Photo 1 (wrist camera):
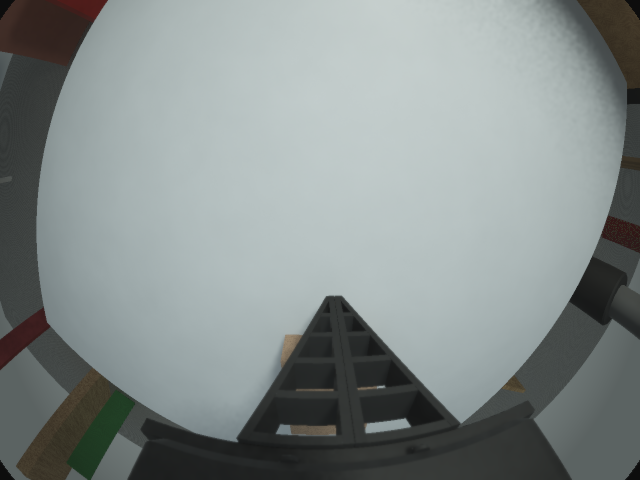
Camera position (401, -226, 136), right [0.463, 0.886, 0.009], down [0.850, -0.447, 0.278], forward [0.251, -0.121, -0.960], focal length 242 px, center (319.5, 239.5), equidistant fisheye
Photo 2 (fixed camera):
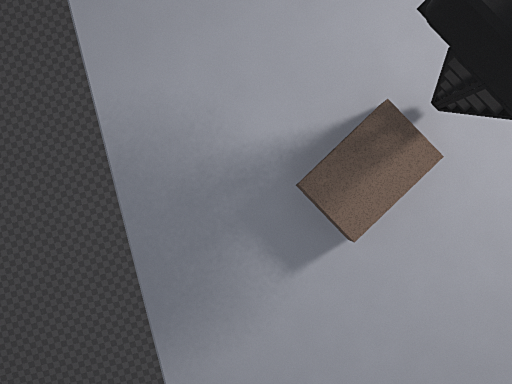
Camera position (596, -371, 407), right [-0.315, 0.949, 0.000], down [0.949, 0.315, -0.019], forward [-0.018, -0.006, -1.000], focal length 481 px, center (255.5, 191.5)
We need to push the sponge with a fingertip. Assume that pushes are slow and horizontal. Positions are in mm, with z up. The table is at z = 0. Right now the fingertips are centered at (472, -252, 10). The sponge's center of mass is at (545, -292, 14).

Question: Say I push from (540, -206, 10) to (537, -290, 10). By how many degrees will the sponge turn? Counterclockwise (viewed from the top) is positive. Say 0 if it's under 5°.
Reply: 17
